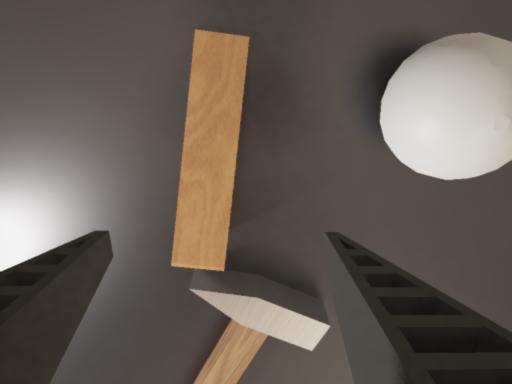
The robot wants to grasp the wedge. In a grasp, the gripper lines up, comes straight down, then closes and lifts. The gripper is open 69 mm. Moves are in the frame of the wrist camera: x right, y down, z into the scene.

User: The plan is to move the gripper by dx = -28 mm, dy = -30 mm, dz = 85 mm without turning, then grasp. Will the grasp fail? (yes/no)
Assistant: no
